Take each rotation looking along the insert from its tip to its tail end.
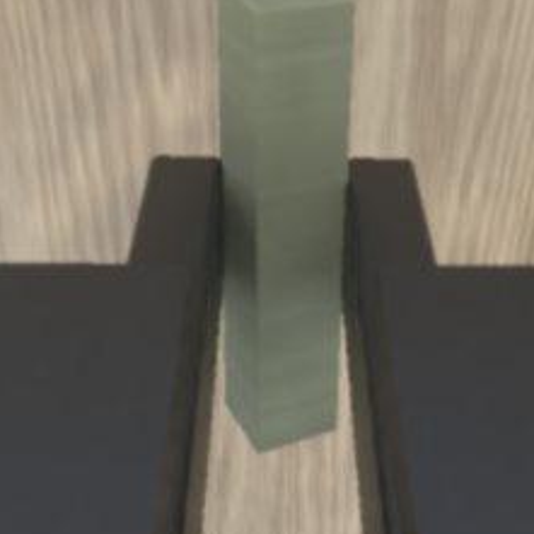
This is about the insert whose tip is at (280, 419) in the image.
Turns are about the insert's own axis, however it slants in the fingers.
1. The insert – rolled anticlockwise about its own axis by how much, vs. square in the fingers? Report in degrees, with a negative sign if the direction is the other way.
-24.4
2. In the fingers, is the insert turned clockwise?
Yes
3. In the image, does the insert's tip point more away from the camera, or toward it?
Away
